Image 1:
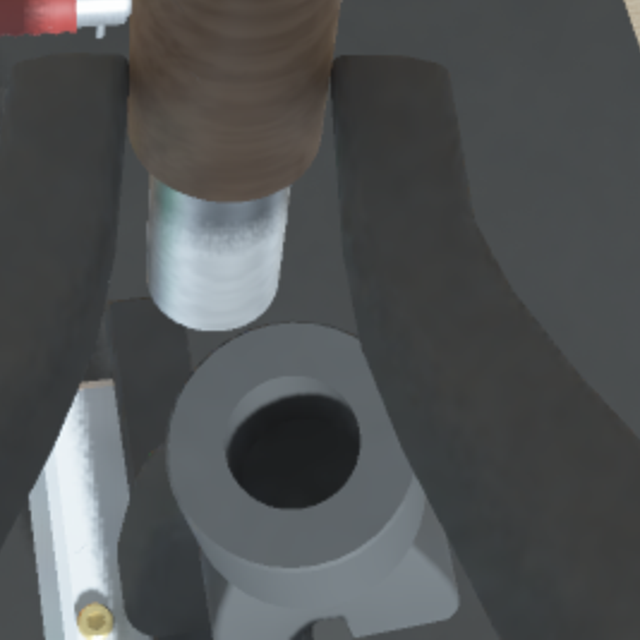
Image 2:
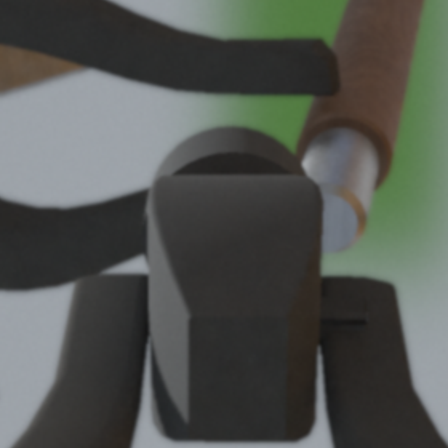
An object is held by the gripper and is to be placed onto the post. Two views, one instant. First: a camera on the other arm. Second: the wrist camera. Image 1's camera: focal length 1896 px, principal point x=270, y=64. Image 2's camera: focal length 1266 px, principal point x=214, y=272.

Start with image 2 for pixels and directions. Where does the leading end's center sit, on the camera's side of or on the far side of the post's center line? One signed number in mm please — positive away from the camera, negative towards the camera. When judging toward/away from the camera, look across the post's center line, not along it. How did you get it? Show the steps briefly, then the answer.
Image 2: leading end at x=230, y=206, post at x=325, y=222
Image 1: leading end at x=292, y=441, post at x=211, y=282
Let g be the gap along the axis, d the offset away from image 2's camera, and s the offset to the right in image 2
s ≈ -11.8 mm
In image 2 it looks 1.1 mm out along the axis: 0.49 g + 0.87 d + 0.07 s = 1.1
In image 1 it looks 7.3 mm across the axis (right is positive): -0.88 d - 0.48 s = 7.3
Solving: g = 7.2 mm, d = -1.9 mm
Answer: -1.9
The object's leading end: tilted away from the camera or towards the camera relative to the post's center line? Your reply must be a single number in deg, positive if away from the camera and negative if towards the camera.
15
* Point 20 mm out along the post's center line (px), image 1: x=200, y=413
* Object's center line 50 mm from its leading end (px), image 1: x=334, y=581
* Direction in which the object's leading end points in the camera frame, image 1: [-0.10, -0.46, -0.88]
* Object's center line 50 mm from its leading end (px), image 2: x=236, y=368
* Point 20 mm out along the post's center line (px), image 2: x=302, y=304
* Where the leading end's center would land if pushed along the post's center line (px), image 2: x=241, y=180
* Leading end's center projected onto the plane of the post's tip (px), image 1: x=299, y=393
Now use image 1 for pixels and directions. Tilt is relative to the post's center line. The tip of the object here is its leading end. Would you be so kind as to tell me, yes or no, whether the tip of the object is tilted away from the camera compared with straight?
No
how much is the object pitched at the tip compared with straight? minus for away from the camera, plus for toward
+14°
